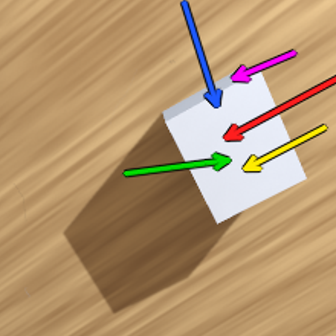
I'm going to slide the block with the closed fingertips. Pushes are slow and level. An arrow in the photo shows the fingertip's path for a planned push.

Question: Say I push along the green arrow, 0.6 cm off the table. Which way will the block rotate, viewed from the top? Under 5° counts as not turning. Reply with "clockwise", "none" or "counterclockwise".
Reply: counterclockwise
